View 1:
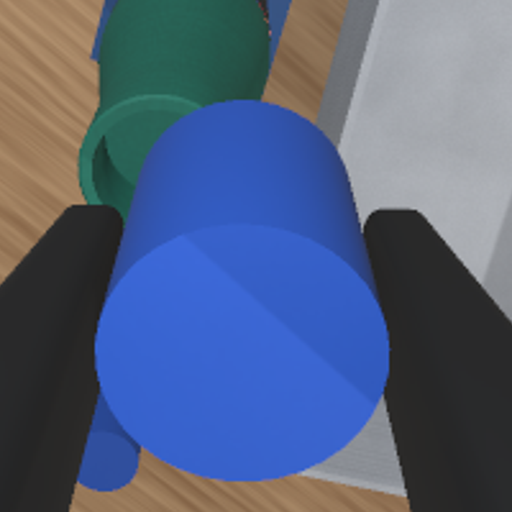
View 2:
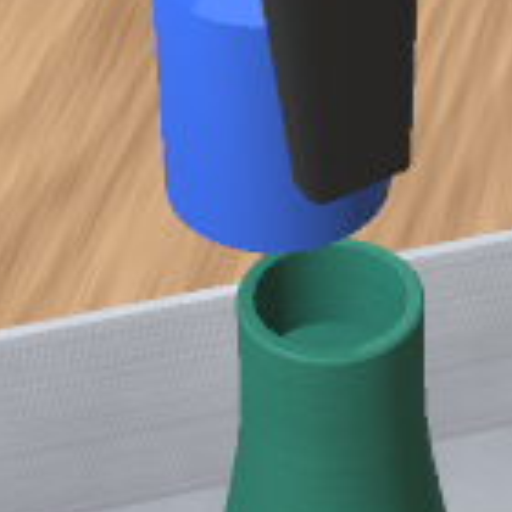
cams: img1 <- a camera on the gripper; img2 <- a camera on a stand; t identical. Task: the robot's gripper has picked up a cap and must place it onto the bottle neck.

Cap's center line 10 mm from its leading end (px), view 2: [275, 103]
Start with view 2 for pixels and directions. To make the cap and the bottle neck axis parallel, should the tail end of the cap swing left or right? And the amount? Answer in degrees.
0 degrees
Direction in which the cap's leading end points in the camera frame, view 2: [0.04, 0.80, 0.59]
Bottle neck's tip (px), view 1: [158, 173]
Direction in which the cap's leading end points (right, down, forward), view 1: [0.02, -0.26, 0.97]
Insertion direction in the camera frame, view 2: [0.04, 0.80, 0.59]
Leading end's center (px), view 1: [243, 200]
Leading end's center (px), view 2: [277, 181]
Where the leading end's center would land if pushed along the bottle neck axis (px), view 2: [280, 242]
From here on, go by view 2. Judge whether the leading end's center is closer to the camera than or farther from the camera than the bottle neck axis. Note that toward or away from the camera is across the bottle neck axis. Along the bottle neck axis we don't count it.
Farther
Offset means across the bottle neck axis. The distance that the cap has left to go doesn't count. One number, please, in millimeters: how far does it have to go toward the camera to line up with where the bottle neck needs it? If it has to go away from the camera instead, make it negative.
+8.5 mm
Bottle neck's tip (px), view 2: [330, 296]
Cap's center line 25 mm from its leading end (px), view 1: [242, 336]
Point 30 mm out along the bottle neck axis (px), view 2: [324, 58]
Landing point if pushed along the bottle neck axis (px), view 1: [244, 169]
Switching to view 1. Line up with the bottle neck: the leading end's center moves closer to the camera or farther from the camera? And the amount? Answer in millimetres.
Farther, 1.7 mm
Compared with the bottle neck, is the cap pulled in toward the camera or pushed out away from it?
Pulled in
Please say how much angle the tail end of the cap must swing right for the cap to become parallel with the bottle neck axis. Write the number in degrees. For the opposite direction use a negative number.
0
